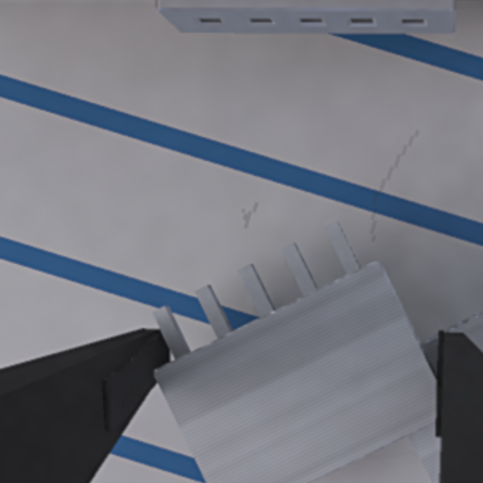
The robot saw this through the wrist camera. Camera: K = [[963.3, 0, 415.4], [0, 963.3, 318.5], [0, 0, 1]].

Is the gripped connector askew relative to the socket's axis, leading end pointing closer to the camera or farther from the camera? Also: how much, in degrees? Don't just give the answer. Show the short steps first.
If it were straight, the gripped connector would be seen about 89° from end-on
It's seen about 83° from end-on
Its tail end leans 89 - 83 = 6° closer to the camera, so its leading end points farther from the camera
Answer: 6° farther

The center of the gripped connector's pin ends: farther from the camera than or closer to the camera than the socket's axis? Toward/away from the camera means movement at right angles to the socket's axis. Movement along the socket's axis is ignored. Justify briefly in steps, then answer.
Leading end at x=245, y=267, socket at x=310, y=22
Gap along the axis ≈ 38.3 mm
Pushed straight in, it lands at x=246, y=35
Its miss has a component of 16.2 px farther from the camera
Scale that way ≈ 1.64 px/mm
Offset = 16.2 / 1.64 = 9.9 mm
Answer: farther

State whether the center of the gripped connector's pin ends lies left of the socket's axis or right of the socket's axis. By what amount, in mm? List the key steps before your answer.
Leading end at x=245, y=267, socket at x=310, y=22
Gap along the axis ≈ 38.3 mm
Pushed straight in, it lands at x=246, y=35
Its miss has a component of 63.8 px left
Scale that way ≈ 6.27 px/mm
Offset = 63.8 / 6.27 = 10.2 mm
Answer: 10.2 mm left

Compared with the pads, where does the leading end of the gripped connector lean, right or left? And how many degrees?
27° left

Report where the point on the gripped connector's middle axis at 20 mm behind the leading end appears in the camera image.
x=298, y=374

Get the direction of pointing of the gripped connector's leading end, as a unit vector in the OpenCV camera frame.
[-0.44, -0.90, 0.00]
